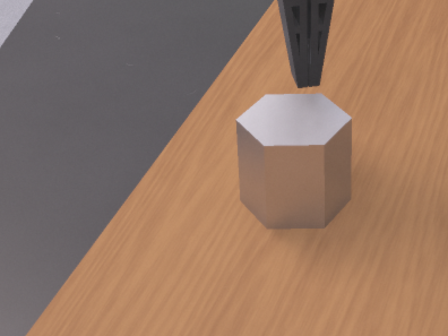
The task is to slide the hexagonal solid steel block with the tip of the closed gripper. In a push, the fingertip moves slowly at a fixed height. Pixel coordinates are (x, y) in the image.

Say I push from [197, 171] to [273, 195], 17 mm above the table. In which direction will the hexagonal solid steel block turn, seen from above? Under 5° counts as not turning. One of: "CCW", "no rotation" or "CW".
CCW
